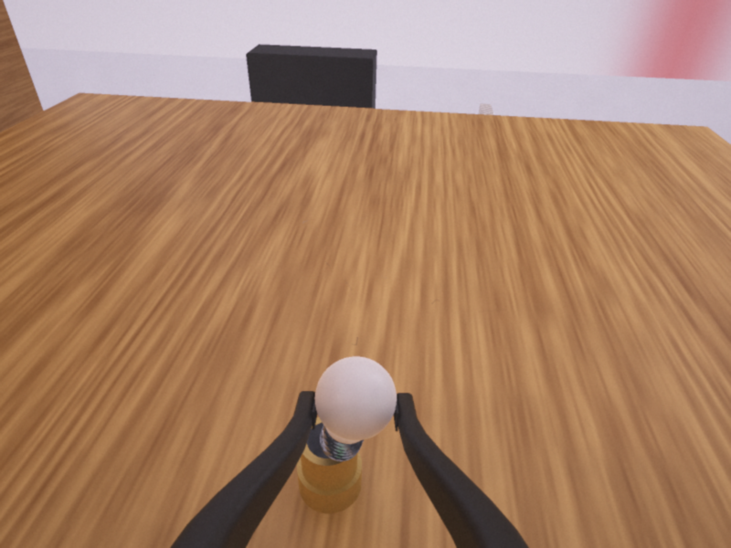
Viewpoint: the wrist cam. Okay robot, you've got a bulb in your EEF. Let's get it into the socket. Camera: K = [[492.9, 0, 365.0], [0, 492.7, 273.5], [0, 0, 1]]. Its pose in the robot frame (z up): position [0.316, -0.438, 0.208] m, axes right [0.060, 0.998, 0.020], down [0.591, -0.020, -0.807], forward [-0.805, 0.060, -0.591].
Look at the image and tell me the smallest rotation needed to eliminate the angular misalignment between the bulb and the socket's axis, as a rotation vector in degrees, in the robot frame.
[9, -10, 0]
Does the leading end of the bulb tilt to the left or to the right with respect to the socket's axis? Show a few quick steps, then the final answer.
Leading end at [340, 441]
30 mm back along its center line: [353, 405]
If it were straight, that would be at [339, 392]
The difference has a component of 13.2 px to the right
At about 2.78 px/mm, that's 13.2 / 2.78 = 4.7 mm
Its tail end leans asin(4.7 / 30) = 9° that way, so its leading end points to the left
=> Left
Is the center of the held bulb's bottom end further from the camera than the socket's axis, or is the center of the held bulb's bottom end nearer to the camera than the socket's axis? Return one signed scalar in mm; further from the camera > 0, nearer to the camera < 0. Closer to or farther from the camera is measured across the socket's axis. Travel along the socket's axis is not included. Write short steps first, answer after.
Leading end at [340, 441], socket at [328, 439]
Gap along the axis ≈ 4.1 mm
Pushed straight in, it lands at [340, 448]
Its miss has a component of 9.4 px nearer to the camera
Scale that way ≈ 2.12 px/mm
Offset = 9.4 / 2.12 = 4.4 mm
=> -4.4
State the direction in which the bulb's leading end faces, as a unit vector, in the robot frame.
[-0.18, -0.16, -0.97]
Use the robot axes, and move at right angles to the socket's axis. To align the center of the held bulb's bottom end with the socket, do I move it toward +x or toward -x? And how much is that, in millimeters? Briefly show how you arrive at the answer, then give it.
Move to the right ≈ -4.7 mm, along [-0.02, 1.00, 0.00]
Move further from the camera ≈ 4.4 mm, along [-1.00, -0.02, 0.00]
x: -4.7 × -0.02 + 4.4 × -1.0 = -4.3 mm
=> 4.3 mm -x
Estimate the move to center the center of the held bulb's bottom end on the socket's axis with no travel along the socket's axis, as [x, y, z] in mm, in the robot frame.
[-4.4, -4.8, 0.0]
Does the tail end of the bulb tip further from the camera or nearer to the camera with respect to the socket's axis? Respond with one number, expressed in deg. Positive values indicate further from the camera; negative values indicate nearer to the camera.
-11
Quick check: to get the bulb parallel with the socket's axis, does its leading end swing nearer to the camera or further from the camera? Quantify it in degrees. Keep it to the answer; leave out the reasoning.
11° nearer
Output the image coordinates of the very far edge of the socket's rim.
[328, 421]
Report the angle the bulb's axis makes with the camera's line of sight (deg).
26
